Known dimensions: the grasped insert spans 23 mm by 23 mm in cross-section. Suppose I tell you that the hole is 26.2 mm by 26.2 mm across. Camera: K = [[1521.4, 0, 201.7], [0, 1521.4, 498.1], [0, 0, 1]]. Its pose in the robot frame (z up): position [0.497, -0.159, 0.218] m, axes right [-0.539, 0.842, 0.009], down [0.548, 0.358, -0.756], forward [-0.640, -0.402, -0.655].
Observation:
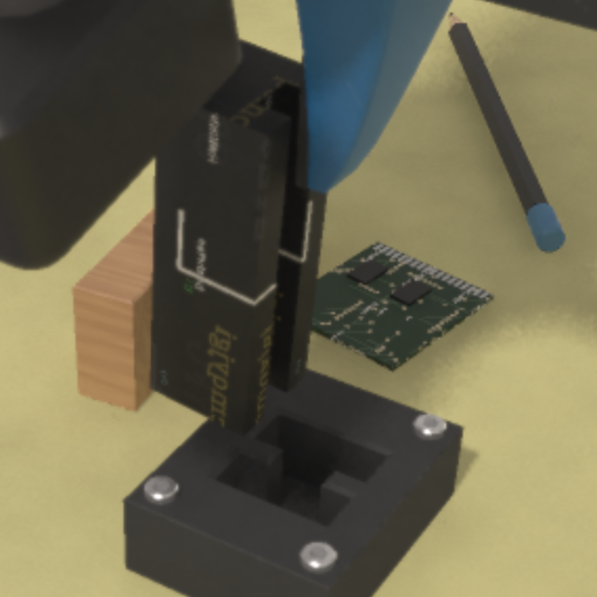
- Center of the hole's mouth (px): x=302, y=464
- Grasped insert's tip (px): x=228, y=381
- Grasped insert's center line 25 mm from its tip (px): x=235, y=285
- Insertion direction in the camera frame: [-0.01, 0.76, 0.65]
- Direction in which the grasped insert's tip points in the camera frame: [-0.04, 0.69, 0.72]
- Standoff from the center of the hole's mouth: 12.9 mm
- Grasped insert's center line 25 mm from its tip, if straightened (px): x=230, y=278
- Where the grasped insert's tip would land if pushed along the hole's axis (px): x=227, y=431

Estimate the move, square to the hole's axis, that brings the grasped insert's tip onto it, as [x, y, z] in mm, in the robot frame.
[0.8, 18.6, 0.0]

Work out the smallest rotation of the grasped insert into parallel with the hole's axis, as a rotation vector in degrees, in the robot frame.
[4, -3, 0]

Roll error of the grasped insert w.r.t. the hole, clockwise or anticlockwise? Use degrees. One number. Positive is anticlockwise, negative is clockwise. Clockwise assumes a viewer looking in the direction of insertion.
-2

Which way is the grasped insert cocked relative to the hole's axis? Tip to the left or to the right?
Left

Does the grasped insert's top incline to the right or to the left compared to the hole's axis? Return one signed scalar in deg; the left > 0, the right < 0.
-2

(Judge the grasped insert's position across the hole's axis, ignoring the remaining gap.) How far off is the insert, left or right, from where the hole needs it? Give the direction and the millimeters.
15.9 mm left

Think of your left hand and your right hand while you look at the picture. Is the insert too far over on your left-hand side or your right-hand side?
It's too far over on the left-hand side.

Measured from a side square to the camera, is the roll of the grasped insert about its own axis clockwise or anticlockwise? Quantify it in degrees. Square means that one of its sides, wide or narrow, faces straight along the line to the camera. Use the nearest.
Clockwise, 32 deg

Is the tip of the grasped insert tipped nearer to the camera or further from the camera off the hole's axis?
Further

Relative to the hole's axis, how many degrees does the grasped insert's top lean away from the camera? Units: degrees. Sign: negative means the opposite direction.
-5

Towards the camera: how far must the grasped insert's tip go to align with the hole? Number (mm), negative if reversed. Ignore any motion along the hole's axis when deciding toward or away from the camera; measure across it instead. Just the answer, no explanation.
+9.7

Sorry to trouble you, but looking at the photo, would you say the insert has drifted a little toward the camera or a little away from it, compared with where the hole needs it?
away
